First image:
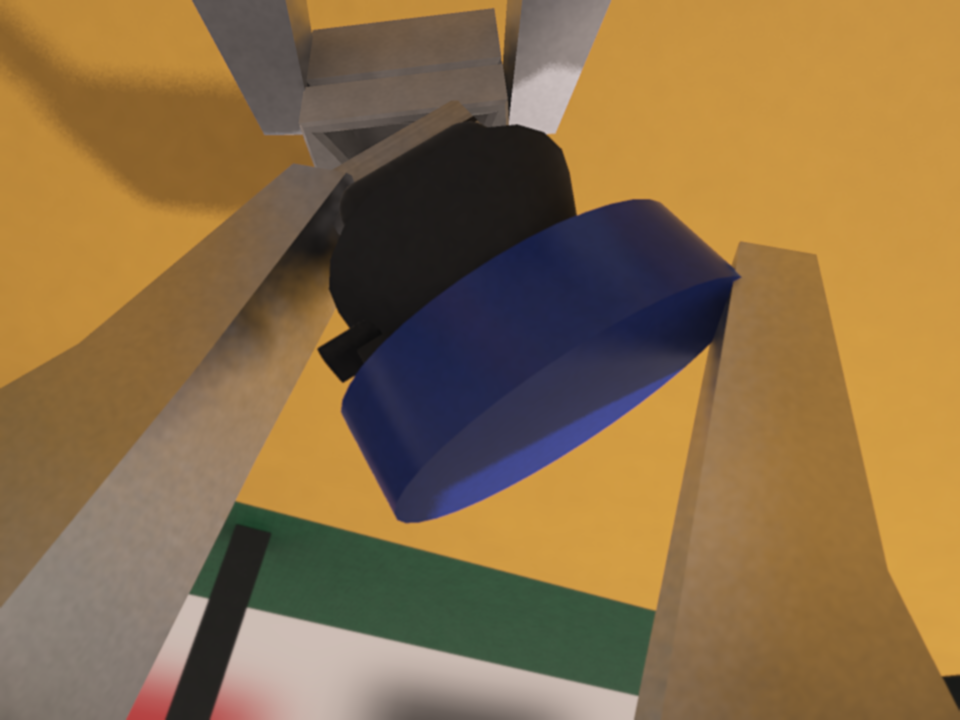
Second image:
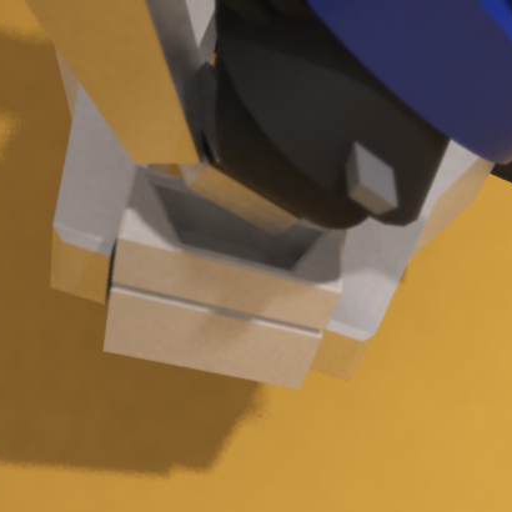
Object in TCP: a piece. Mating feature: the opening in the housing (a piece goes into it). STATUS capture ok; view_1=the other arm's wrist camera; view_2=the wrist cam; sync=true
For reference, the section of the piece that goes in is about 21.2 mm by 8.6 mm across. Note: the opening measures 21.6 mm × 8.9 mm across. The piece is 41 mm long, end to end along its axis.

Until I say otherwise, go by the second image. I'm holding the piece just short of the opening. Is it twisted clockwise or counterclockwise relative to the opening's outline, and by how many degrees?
Counterclockwise, 8 degrees.
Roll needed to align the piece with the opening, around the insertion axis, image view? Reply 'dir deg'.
cw 8
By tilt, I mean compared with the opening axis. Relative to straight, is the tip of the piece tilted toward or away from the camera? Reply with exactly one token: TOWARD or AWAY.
TOWARD
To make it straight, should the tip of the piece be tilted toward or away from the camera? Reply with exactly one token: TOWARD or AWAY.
AWAY
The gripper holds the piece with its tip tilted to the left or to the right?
The tip is tilted to the left.
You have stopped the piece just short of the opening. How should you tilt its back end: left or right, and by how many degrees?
Left, 26°
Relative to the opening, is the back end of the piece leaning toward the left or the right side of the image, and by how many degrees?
Toward the right side, 26 degrees
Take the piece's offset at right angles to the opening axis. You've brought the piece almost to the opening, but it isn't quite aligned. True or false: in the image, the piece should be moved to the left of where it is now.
False
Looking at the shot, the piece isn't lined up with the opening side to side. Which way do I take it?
Right
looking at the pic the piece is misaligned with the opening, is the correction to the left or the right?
to the right
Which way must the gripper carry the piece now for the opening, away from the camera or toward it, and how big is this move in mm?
Toward the camera, 1.9 mm.
